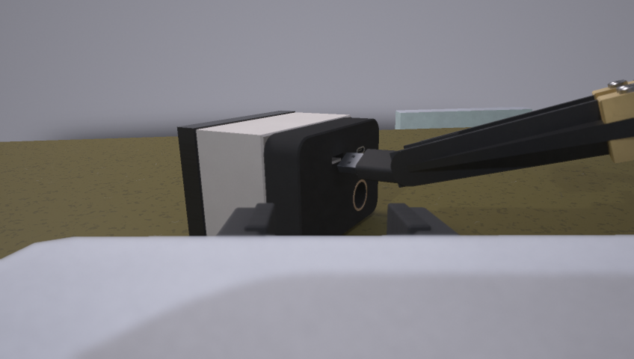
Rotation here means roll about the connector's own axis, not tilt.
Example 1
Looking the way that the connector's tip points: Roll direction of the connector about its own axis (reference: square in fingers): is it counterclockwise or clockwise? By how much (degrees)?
counterclockwise, 25.8°

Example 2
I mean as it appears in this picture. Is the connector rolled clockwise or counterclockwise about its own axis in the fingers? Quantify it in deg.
counterclockwise, 25.8°
